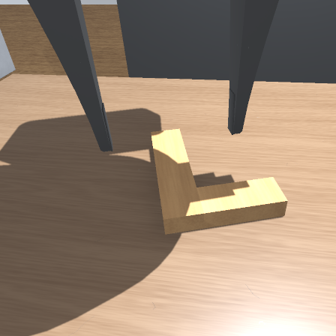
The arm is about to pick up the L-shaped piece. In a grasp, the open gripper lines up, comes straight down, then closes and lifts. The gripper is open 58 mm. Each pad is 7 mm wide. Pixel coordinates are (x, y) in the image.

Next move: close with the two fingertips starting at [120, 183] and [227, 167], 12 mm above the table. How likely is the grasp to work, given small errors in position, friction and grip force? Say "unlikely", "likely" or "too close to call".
unlikely
